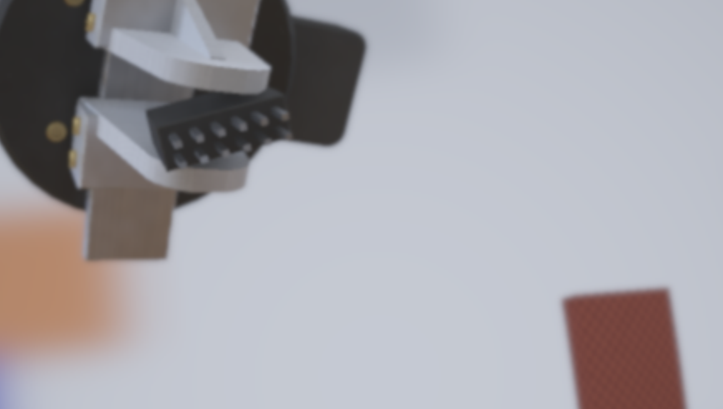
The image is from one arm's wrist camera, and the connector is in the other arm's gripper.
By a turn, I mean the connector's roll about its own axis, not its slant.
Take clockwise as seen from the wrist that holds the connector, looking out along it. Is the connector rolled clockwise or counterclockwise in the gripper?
Clockwise
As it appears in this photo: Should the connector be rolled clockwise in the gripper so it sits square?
Yes
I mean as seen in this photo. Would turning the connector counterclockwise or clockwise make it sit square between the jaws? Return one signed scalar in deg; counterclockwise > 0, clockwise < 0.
-21
